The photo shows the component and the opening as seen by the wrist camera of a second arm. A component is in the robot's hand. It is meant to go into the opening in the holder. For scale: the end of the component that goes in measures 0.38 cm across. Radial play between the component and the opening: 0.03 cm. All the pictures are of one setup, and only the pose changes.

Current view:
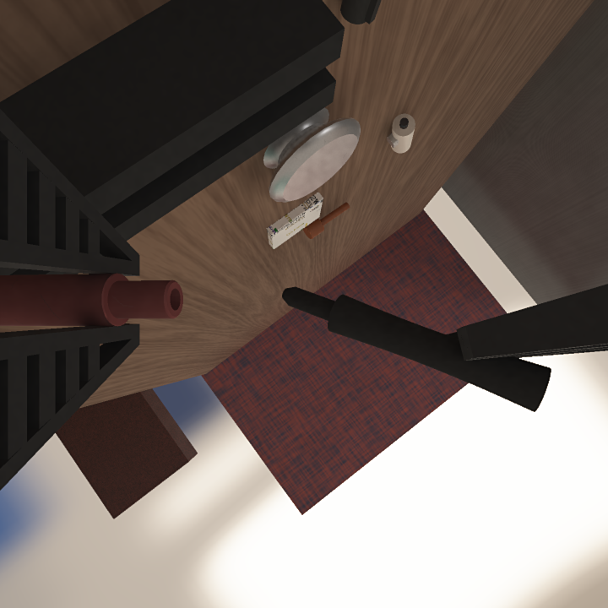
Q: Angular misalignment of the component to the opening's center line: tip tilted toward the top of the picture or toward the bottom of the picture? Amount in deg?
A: 19° up
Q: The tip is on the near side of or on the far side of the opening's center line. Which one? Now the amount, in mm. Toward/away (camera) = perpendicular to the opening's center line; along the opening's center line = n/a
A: 0.2 mm to the near side
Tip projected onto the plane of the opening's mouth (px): (174, 294)
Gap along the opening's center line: 22.0 mm

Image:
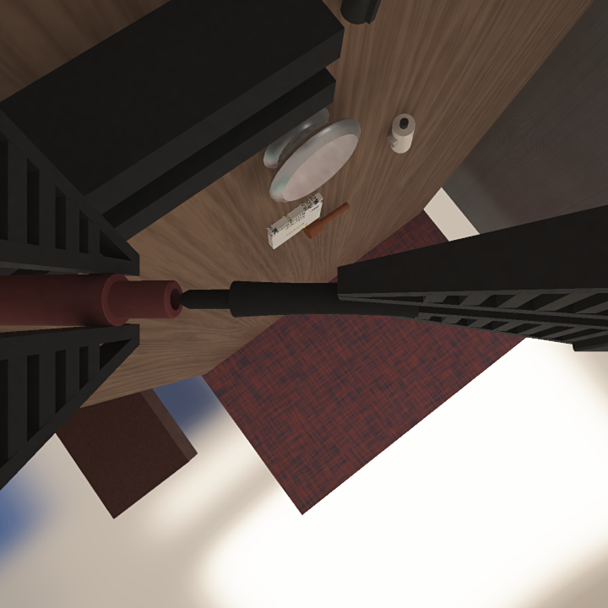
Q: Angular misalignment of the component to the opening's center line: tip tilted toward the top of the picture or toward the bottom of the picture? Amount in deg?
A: 0°
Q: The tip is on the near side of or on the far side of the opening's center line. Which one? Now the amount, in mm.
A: 0.0 mm
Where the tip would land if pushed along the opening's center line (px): (175, 299)
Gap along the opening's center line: 1.3 mm

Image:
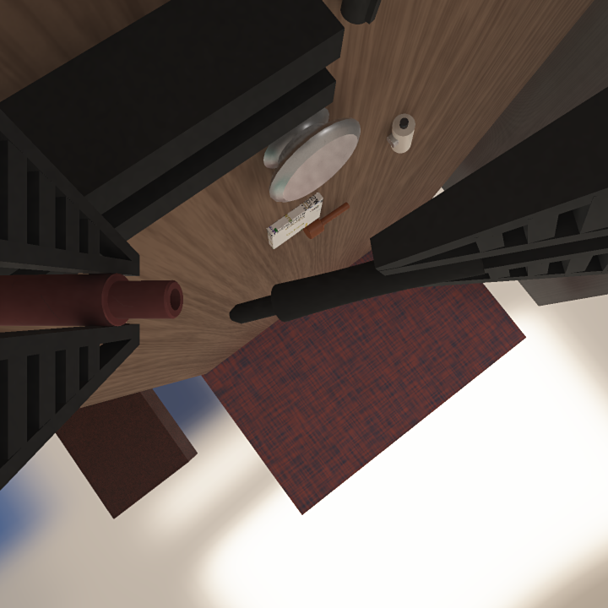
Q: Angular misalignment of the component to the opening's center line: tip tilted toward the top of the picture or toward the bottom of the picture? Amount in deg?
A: 13° down
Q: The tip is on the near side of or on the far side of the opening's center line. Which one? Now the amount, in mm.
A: 0.4 mm to the near side
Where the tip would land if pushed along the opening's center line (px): (174, 315)
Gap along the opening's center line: 11.8 mm

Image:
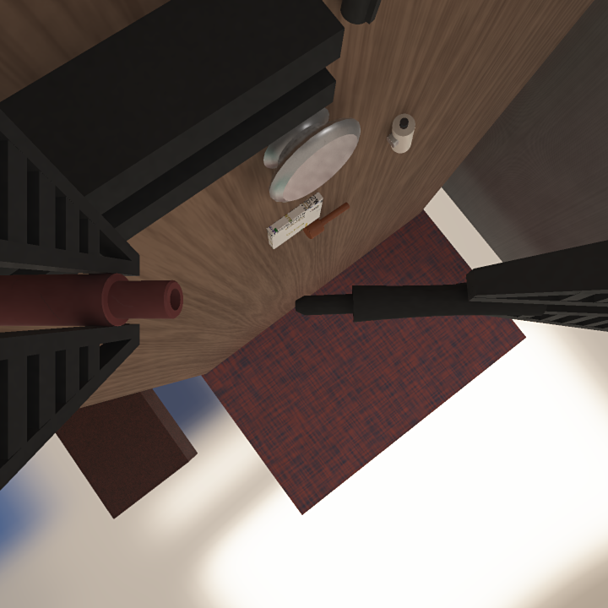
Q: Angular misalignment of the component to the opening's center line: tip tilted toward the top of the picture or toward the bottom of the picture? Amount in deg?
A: 2° down
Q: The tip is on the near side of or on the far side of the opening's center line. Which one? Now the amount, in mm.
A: 1.8 mm to the far side
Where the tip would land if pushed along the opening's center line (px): (179, 306)
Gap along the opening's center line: 23.6 mm

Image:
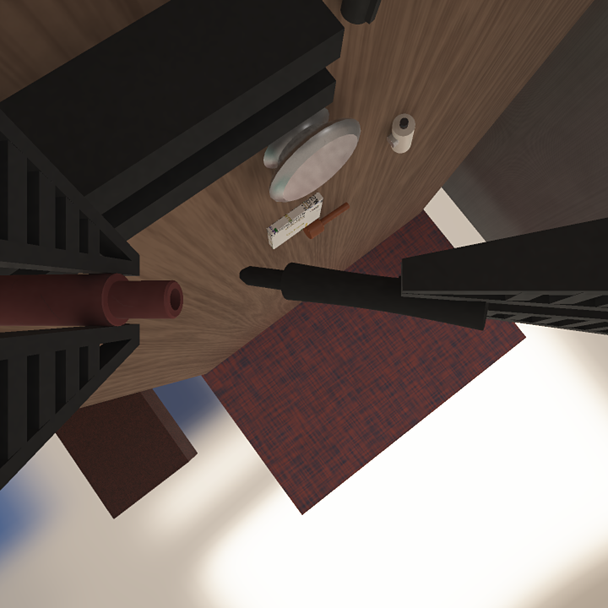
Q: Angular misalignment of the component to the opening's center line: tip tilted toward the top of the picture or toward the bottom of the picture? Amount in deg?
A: 8° up
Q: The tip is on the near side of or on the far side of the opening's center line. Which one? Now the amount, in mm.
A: 2.5 mm to the far side
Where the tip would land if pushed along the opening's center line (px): (180, 275)
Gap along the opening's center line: 12.9 mm

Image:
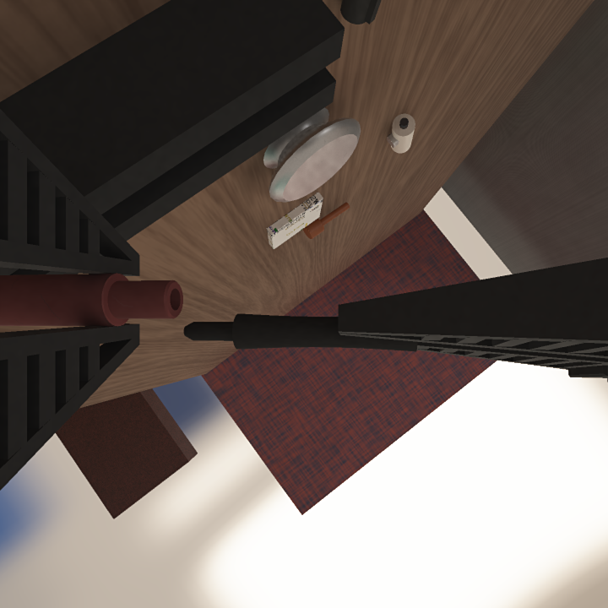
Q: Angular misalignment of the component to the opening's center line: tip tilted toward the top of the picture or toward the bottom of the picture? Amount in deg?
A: 0°
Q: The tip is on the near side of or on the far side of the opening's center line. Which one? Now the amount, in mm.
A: 2.3 mm to the far side
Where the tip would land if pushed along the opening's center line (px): (180, 331)
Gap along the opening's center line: 1.2 mm

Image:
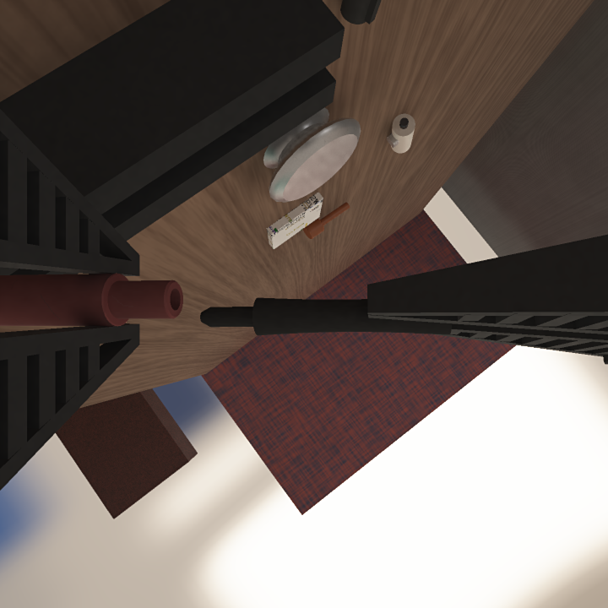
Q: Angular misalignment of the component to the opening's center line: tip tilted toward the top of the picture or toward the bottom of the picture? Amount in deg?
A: 1° down
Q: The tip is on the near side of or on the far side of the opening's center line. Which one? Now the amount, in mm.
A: 1.7 mm to the near side
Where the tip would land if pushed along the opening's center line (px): (171, 317)
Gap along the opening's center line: 6.4 mm

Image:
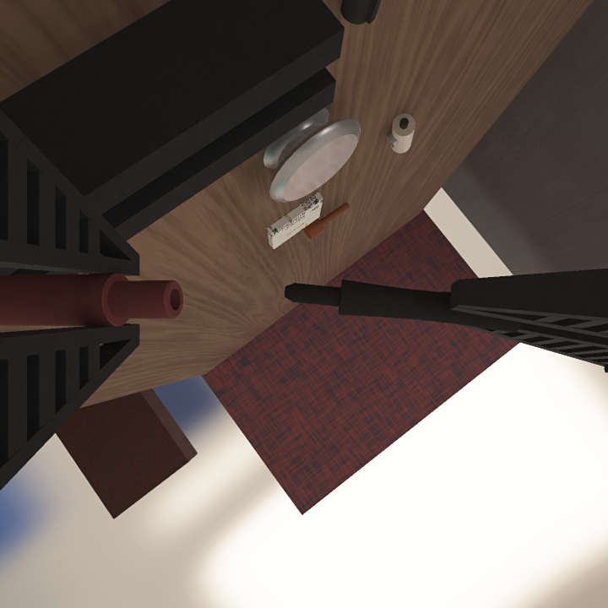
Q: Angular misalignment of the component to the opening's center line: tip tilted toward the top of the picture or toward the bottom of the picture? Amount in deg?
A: 6° up
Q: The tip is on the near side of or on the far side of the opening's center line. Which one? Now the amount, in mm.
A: 3.3 mm to the far side
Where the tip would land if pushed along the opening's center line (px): (182, 292)
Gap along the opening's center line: 21.2 mm
